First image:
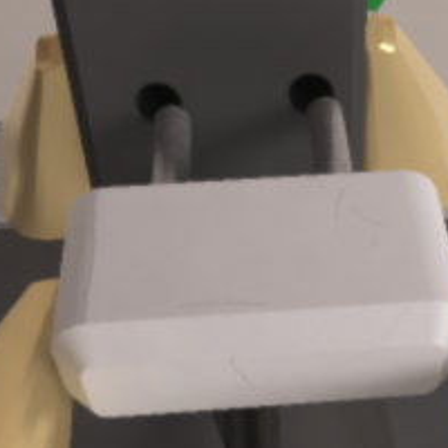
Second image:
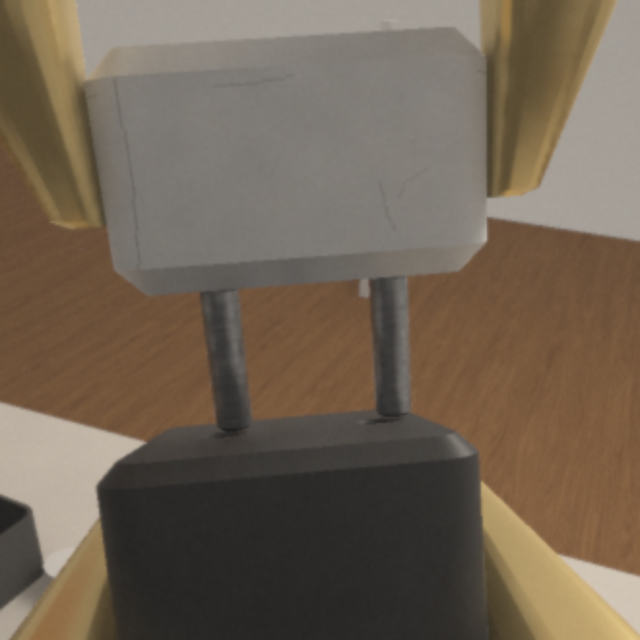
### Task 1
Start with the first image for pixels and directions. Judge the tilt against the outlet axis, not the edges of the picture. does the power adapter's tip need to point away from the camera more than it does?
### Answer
yes

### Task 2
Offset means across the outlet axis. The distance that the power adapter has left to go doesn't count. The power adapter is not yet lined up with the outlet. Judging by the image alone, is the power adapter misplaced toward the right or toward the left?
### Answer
Toward the right

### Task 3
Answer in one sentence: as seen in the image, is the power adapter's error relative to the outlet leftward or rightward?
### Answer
Its error is rightward.

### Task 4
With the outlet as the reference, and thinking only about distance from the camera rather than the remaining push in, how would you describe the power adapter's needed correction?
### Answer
Closer to the camera

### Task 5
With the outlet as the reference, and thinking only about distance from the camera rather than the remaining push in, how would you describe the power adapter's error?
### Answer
Further from the camera than the target
